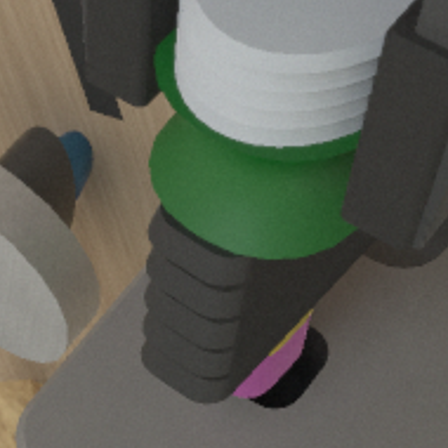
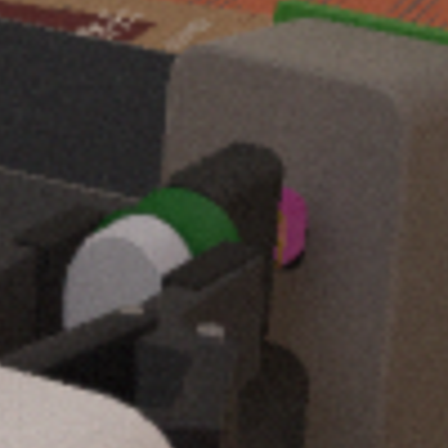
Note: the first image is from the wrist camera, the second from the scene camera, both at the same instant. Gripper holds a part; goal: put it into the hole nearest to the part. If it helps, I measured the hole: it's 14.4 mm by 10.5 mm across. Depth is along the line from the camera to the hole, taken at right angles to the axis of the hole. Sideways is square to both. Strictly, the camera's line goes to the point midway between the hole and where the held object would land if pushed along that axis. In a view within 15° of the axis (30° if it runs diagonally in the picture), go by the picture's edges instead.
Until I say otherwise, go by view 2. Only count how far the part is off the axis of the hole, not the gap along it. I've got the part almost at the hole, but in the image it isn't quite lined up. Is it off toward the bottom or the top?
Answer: top

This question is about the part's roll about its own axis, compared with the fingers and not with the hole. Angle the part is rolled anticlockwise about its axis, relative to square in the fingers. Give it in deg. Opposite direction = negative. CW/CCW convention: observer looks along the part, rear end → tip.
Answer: -3

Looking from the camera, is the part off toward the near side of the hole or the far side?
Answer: Near side

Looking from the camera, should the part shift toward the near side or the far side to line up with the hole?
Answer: Far side

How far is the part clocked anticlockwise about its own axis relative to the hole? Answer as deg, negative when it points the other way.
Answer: -3
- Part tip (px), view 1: (251, 358)
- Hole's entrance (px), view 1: (279, 362)
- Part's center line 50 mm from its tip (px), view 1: (307, 66)
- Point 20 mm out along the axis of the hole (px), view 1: (297, 281)
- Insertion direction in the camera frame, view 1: [0.03, 0.38, 0.92]
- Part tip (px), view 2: (284, 220)
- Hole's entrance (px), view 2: (281, 233)
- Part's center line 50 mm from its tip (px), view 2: (154, 294)
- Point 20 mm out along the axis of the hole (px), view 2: (229, 251)
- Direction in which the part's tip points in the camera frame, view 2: [0.55, -0.10, 0.83]
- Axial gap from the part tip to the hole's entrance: 4.0 mm
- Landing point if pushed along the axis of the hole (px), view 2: (294, 216)
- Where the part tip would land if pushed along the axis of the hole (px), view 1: (249, 373)
